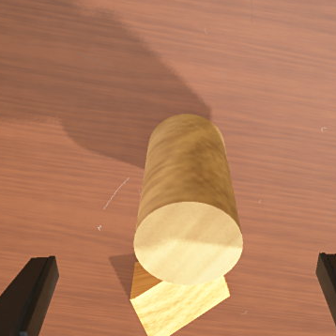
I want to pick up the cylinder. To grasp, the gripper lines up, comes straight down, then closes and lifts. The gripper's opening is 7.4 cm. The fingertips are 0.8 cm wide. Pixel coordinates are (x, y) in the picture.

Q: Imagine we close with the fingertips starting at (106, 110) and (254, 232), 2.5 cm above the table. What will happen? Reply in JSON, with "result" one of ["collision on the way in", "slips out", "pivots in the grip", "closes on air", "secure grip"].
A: {"result": "secure grip"}
